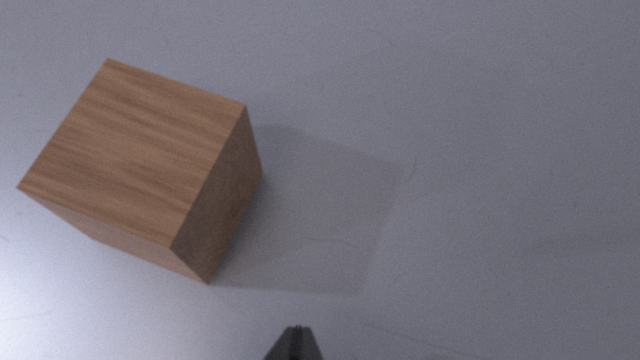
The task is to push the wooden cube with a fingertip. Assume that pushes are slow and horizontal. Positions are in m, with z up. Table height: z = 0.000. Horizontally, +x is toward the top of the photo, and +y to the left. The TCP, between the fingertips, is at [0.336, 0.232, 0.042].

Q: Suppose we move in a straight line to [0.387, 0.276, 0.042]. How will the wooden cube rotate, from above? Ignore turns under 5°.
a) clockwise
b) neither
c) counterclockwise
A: b
